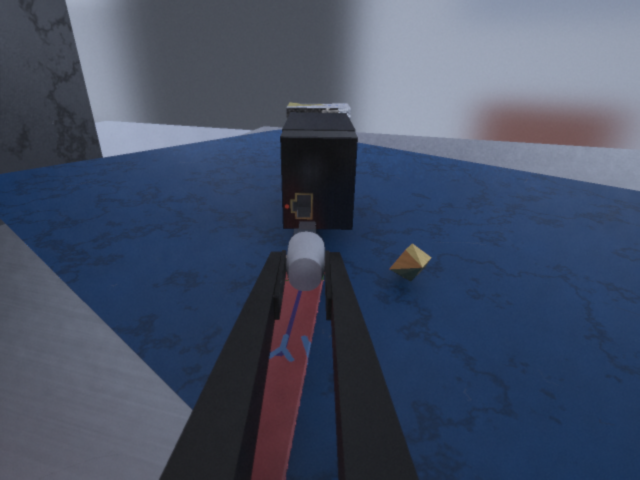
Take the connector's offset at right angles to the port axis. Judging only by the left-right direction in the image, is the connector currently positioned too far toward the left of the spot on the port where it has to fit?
No

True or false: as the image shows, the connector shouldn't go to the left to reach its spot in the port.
False
